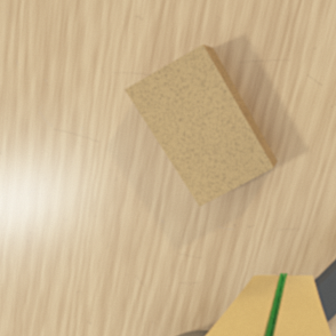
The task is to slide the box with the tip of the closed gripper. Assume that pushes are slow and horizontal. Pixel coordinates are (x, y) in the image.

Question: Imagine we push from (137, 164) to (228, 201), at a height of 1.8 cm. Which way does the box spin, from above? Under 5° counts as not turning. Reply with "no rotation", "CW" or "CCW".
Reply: CCW
